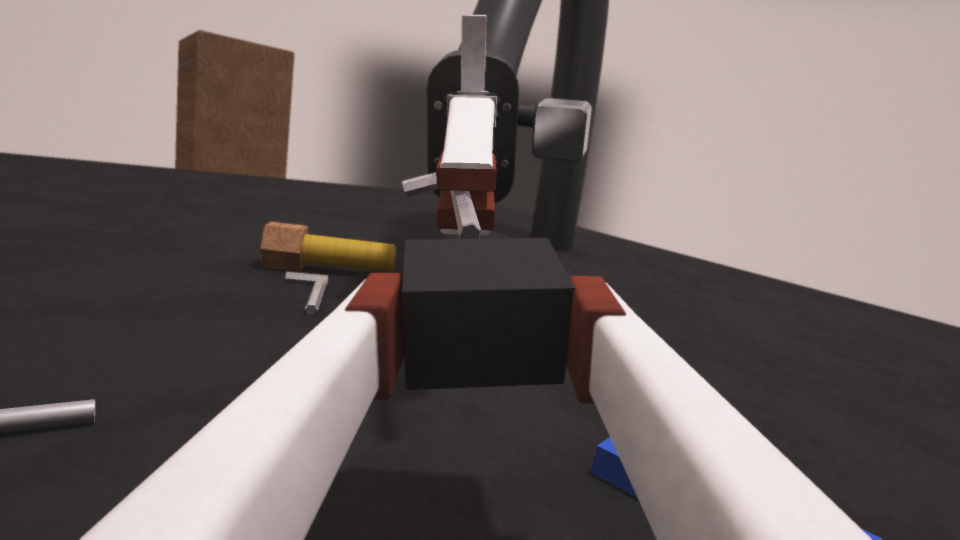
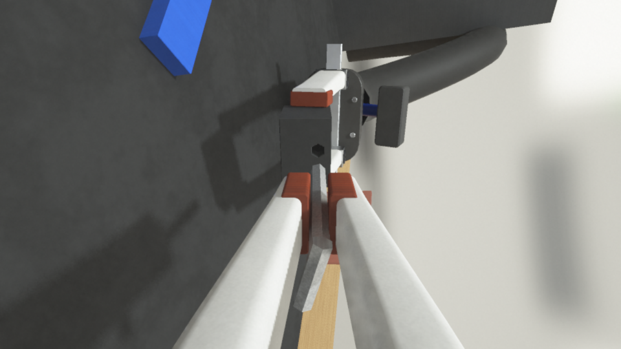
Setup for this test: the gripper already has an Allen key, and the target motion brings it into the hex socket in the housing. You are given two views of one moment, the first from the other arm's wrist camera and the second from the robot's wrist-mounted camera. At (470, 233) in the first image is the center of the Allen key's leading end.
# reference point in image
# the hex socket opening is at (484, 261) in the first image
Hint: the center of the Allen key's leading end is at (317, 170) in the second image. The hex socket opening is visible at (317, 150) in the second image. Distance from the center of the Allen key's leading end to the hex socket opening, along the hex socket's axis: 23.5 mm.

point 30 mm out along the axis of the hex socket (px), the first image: (475, 225)
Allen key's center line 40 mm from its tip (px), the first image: (460, 195)
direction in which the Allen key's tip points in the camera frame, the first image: [0.11, 0.44, -0.89]
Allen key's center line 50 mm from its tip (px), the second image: (319, 222)
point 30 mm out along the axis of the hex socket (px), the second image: (317, 170)
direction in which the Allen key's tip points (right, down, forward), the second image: [0.01, -0.41, 0.91]
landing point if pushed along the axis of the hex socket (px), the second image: (317, 154)
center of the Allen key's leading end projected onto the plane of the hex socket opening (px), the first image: (476, 261)
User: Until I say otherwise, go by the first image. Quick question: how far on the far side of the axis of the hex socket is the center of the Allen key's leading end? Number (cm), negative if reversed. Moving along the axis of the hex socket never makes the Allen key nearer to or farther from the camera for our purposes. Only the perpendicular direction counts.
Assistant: -0.05
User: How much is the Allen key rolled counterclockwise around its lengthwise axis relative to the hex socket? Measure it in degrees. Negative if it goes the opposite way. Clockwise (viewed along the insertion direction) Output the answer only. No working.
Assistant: -15
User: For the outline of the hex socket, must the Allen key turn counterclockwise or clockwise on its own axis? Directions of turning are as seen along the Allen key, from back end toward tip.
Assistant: counterclockwise
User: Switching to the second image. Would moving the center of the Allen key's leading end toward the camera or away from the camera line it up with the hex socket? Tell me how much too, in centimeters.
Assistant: toward, 0.23 cm
